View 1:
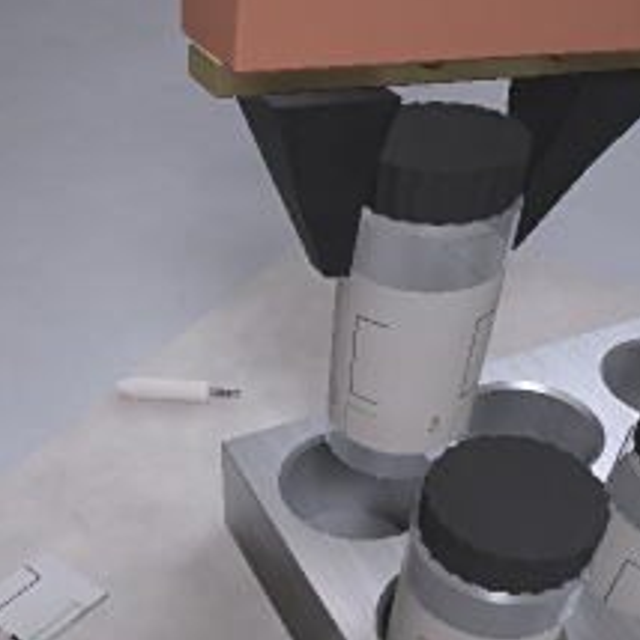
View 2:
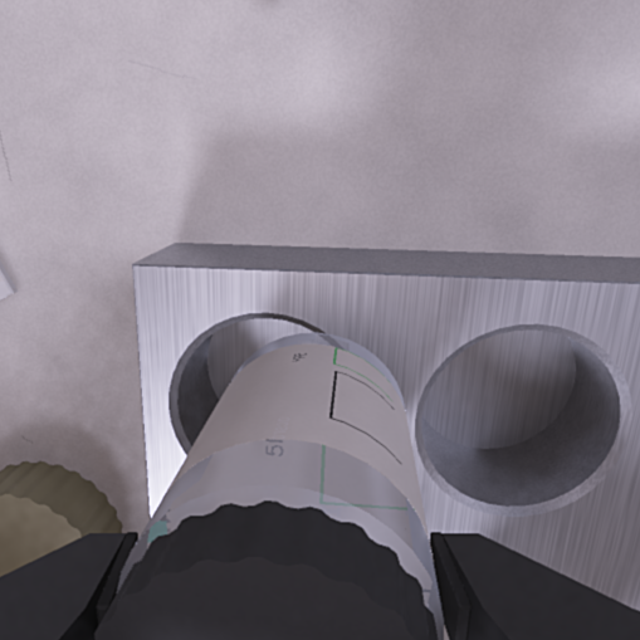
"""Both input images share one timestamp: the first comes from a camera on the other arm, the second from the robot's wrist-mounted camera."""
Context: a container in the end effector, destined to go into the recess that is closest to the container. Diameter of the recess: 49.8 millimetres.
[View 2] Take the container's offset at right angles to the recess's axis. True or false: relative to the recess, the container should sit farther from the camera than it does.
True

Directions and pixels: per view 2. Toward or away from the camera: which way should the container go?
Away from the camera

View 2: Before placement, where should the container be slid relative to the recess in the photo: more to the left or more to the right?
It should be slid more to the left.
